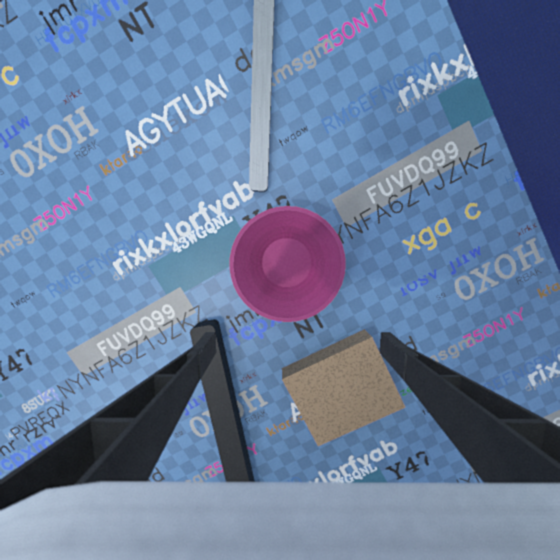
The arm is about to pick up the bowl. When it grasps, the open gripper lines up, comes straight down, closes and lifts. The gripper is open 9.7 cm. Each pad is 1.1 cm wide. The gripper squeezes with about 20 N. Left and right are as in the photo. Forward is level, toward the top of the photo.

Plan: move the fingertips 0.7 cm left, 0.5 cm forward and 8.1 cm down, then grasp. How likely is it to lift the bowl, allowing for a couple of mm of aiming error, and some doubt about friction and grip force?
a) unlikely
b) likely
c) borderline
c
